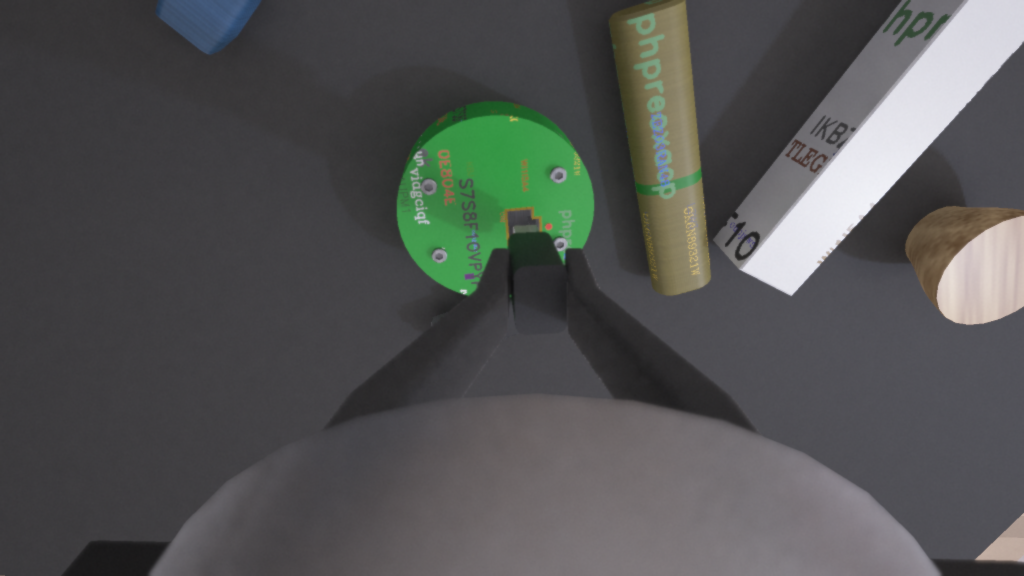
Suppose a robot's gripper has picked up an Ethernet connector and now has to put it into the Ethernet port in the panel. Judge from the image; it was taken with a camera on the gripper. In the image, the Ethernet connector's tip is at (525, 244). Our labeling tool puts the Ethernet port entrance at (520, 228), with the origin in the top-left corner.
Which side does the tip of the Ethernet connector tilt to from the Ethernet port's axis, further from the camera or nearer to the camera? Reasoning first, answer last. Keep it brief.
Tip at (525, 244)
30 mm back along its center line: (535, 281)
If it were straight, that would be at (538, 301)
The difference has a component of 19.0 px nearer to the camera
At about 3.52 px/mm, that's 19.0 / 3.52 = 5.4 mm
Its rear end leans asin(5.4 / 30) = 10° that way, so its tip points further from the camera
So: Further

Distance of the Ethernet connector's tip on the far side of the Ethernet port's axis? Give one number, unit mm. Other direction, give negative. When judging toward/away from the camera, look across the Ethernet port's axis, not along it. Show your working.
Tip at (525, 244), Ethernet port at (520, 228)
Gap along the axis ≈ 9.1 mm
Pushed straight in, it lands at (522, 230)
Its miss has a component of 2.5 px further from the camera
Scale that way ≈ 2.98 px/mm
Offset = 2.5 / 2.98 = 0.8 mm
So: 0.8
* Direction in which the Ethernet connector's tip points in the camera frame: [-0.06, -0.35, 0.93]
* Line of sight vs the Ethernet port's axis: 26°
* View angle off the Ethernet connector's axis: 17°
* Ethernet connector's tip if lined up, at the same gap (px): (523, 242)
